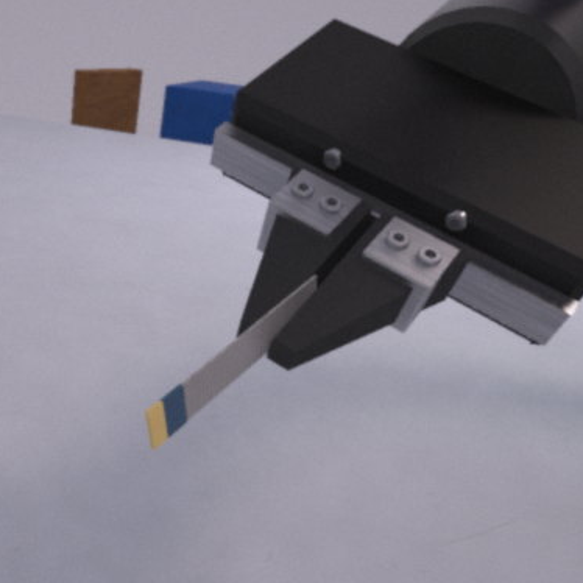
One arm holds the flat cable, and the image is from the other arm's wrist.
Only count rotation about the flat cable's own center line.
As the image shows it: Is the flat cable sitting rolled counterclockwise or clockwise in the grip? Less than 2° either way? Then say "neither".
Counterclockwise
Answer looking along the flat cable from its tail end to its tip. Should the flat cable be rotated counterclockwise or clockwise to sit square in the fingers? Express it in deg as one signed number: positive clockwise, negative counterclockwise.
-17
